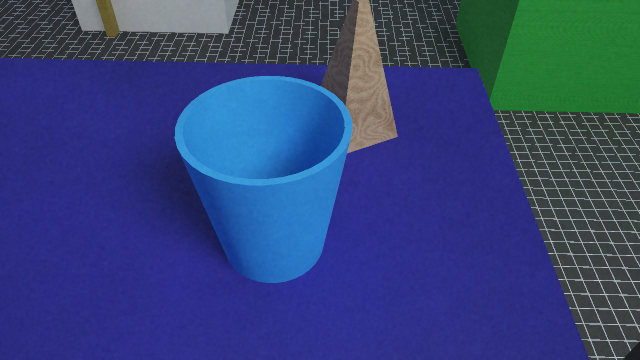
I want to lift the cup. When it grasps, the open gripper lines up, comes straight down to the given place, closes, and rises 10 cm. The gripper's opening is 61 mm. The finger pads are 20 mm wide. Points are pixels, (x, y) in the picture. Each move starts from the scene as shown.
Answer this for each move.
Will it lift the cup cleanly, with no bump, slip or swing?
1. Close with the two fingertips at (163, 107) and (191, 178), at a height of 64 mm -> No.
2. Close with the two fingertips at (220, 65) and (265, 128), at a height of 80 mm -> Yes.
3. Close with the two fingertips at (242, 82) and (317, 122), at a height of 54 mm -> No.
